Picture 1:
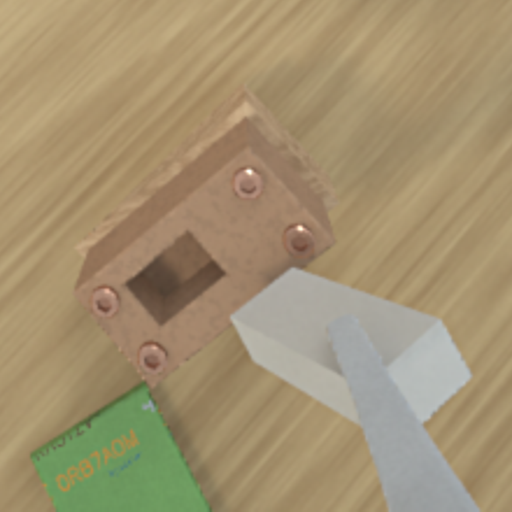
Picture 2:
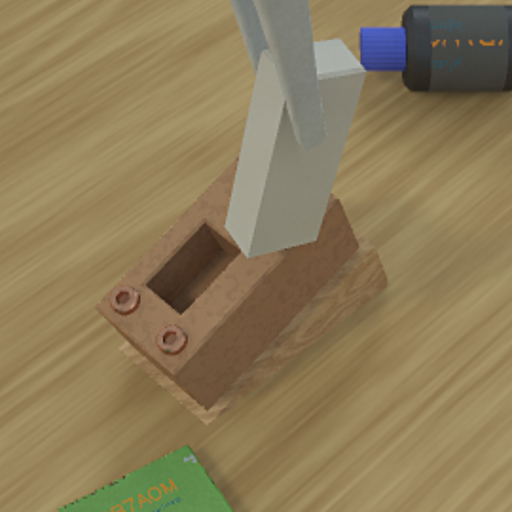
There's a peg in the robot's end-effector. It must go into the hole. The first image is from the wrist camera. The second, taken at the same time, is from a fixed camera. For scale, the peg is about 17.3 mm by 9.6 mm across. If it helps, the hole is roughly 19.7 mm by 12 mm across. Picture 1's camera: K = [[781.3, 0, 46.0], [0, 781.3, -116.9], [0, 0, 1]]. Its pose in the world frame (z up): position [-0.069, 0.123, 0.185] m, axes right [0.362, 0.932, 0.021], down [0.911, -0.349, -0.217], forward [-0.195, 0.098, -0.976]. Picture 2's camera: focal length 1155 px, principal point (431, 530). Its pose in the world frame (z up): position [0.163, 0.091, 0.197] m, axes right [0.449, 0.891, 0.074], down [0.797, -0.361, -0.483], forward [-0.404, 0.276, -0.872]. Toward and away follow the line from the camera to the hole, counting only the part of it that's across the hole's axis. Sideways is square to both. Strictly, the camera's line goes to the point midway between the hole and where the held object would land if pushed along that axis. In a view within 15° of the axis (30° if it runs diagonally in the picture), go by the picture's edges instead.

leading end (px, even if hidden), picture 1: (271, 312)
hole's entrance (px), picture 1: (174, 280)
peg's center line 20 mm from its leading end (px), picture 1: (328, 339)
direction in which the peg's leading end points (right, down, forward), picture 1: [-0.25, 0.27, 0.93]
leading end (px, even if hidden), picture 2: (270, 236)
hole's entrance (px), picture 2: (192, 267)
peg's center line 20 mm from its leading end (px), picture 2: (289, 162)
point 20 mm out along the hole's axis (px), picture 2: (158, 221)
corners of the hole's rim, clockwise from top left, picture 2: (204, 220), (240, 250), (180, 314), (144, 284)
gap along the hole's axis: 8.1 mm
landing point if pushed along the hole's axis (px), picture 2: (280, 254)
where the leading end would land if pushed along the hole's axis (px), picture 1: (269, 292)

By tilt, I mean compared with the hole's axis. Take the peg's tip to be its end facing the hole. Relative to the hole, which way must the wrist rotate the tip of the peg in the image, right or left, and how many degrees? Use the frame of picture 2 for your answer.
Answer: Right, 31.6 degrees

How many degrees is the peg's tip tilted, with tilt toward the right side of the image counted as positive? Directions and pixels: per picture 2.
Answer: -31.6°

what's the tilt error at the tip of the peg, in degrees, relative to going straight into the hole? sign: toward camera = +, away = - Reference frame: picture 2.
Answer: +2.4°

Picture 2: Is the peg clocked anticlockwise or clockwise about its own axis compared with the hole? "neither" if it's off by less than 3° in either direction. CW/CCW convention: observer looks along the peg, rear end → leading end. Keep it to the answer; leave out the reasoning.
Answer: clockwise

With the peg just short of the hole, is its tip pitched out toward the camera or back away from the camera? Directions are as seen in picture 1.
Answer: Back away from the camera
